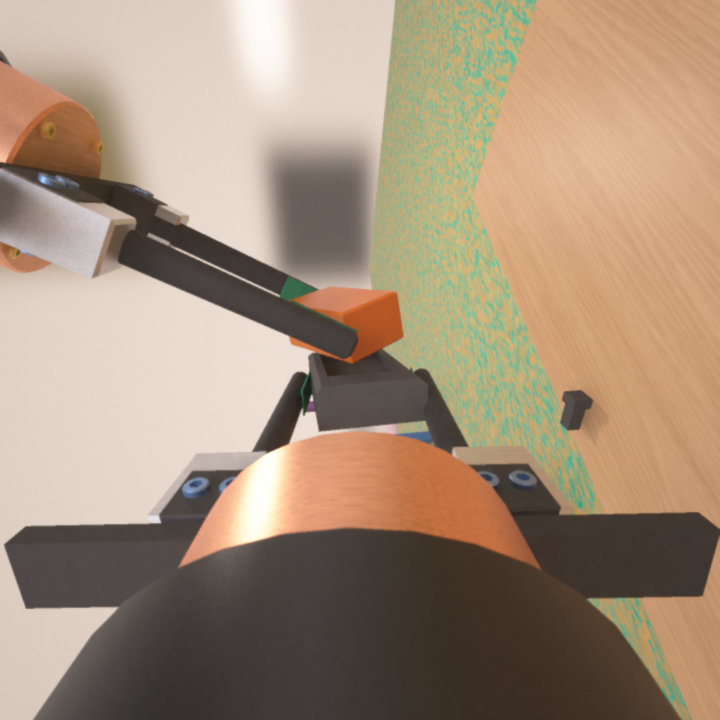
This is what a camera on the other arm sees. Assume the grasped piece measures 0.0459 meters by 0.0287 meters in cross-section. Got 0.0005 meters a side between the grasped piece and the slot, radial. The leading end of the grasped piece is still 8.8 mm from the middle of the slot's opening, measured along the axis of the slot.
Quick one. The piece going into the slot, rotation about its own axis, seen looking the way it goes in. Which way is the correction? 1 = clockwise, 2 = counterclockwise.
1
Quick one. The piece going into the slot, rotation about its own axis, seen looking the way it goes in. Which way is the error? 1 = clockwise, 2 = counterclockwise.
2
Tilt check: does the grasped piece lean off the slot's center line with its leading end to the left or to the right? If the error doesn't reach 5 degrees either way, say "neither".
right
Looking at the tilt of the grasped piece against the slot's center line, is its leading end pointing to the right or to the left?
right
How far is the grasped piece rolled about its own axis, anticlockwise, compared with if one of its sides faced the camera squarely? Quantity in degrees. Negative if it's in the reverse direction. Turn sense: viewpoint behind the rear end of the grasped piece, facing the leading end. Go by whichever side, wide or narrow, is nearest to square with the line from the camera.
35
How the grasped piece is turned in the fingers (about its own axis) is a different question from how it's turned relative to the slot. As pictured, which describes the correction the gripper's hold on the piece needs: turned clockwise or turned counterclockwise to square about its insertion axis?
It needs to be turned clockwise.
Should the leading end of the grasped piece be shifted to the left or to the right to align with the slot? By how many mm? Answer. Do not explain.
right, 4 mm
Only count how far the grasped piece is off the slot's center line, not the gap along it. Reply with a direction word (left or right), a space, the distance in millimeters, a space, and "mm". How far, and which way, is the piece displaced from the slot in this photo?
left 4 mm
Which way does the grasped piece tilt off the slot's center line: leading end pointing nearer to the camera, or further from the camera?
further
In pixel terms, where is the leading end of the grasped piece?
(344, 342)
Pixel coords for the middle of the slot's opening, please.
(355, 361)
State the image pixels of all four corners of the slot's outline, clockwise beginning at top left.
(319, 353), (376, 349), (401, 370), (327, 376)
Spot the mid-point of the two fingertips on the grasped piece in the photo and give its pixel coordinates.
(340, 324)
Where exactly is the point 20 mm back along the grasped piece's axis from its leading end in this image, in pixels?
(335, 299)
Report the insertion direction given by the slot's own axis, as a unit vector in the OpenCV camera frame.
[0.04, 0.98, 0.21]
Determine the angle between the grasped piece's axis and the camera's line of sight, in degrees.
70 degrees
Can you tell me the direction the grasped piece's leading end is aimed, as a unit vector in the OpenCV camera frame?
[0.18, 0.90, 0.39]
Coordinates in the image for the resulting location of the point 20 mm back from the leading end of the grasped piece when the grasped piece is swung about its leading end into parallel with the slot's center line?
(342, 297)
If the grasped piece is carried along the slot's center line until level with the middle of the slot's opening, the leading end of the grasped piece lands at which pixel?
(345, 361)
